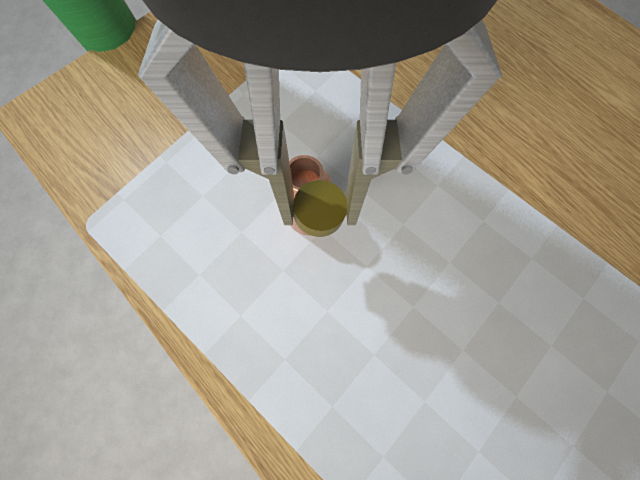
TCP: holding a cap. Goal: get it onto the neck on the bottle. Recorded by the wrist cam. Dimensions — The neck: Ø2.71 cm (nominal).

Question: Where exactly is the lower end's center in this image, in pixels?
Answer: (318, 212)

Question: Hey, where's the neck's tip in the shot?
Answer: (303, 172)

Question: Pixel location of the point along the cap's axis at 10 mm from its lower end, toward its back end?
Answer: (320, 206)

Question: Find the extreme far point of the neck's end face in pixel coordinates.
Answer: (302, 155)

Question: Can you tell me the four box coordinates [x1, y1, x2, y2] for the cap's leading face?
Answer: [293, 189, 344, 236]

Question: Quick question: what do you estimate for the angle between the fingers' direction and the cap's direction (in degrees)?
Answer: 9 degrees

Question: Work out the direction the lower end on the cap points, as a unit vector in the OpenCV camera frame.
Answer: [-0.09, 0.28, 0.96]

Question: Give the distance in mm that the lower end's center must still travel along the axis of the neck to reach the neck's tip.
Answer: 6 mm

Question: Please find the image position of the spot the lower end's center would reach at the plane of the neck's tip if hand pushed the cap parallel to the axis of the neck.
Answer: (318, 215)

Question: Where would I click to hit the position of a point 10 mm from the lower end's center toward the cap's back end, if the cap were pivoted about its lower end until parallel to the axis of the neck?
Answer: (318, 207)

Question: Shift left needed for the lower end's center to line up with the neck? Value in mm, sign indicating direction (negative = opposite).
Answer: 8

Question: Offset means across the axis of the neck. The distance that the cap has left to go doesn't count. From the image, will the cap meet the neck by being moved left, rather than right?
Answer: Yes

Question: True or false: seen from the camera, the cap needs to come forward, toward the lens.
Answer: False

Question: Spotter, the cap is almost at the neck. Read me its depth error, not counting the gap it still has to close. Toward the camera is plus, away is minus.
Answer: +31 mm

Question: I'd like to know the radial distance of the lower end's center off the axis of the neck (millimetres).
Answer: 32 mm
